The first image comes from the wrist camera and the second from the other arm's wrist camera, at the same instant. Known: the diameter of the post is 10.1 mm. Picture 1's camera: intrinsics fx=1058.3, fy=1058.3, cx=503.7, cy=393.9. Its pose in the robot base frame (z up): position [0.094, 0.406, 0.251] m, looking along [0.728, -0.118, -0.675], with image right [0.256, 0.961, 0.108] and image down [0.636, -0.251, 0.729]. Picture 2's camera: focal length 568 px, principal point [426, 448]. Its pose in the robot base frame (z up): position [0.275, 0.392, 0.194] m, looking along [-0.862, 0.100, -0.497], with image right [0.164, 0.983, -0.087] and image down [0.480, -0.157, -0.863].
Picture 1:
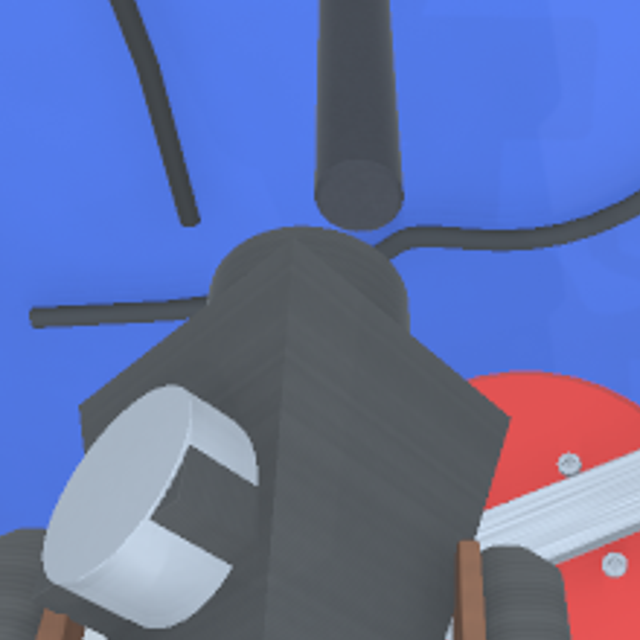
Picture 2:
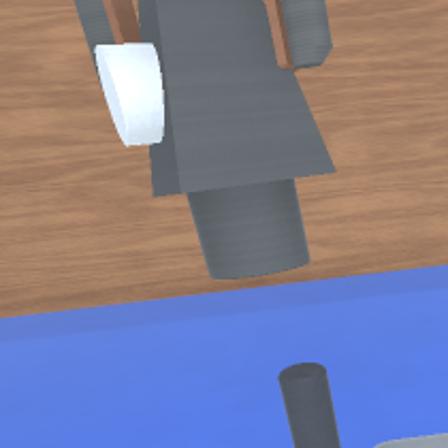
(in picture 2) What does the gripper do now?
Swing the held object's tail end 4° toward the camera, pivoting on its leading end. Shift the held object 3 mm right and 4 mm toward the camera. Then push it straight on.
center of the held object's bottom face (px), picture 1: [310, 305]
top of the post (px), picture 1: [359, 200]
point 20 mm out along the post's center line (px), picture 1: [362, 321]
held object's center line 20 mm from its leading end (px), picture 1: [296, 456]
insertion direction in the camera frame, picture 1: [-0.11, -0.73, 0.68]
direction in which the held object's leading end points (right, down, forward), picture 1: [-0.07, -0.70, 0.71]
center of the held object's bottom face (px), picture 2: [261, 269]
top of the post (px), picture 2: [301, 370]
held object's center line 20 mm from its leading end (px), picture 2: [233, 153]
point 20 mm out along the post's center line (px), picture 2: [280, 271]
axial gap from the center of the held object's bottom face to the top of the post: 20 mm
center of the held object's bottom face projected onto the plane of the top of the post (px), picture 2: [283, 366]
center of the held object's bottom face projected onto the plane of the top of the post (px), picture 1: [313, 183]
